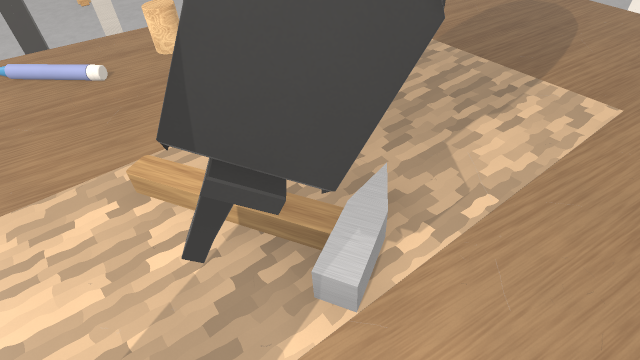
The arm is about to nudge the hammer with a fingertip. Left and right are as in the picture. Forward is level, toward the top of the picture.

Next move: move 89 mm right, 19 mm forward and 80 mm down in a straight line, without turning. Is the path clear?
No
